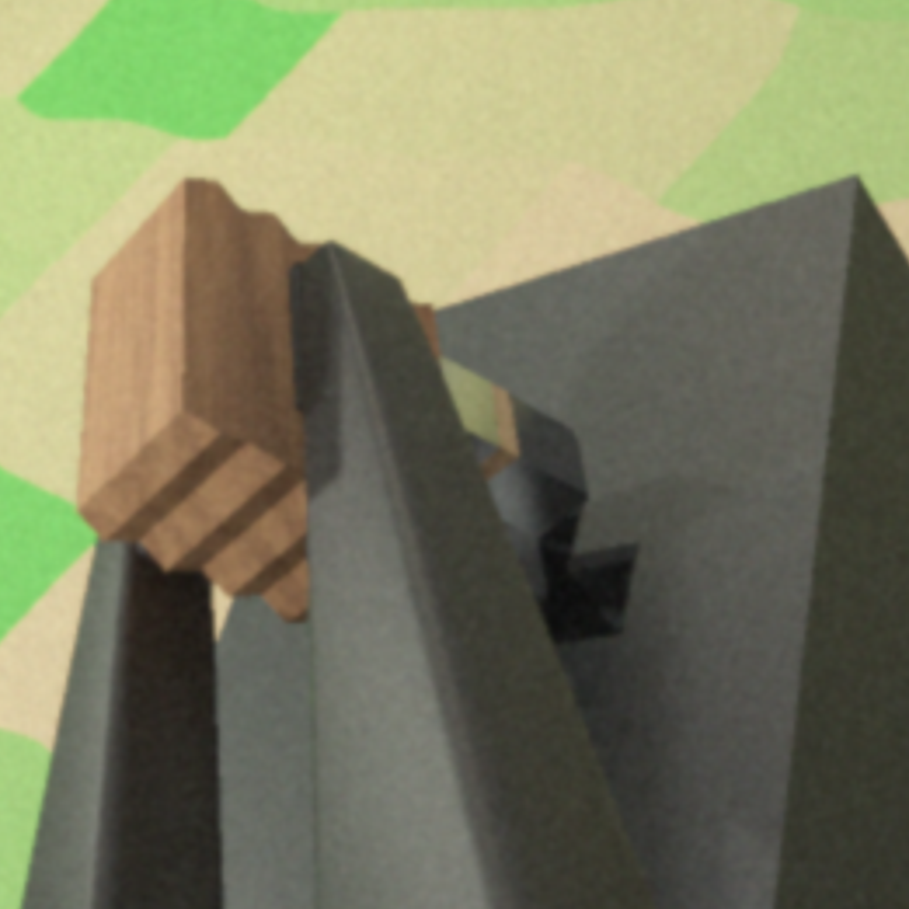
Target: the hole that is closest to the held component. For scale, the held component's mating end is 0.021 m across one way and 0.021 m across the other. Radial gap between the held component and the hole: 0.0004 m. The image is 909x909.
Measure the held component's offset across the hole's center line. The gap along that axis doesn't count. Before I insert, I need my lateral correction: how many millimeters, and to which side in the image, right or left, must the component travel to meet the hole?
4.1 mm, left
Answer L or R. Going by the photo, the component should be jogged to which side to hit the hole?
L
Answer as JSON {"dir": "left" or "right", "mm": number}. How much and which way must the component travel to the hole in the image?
{"dir": "left", "mm": 4.1}
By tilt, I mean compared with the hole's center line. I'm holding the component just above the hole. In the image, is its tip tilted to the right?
Yes
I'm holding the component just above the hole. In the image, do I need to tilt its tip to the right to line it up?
No
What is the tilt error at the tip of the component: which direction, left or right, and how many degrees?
Right, 18°
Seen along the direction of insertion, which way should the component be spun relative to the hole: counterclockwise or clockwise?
It should be spun clockwise.
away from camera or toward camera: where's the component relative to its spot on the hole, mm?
away from camera, 2.3 mm
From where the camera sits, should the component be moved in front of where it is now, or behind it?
in front
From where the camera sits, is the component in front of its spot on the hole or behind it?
behind
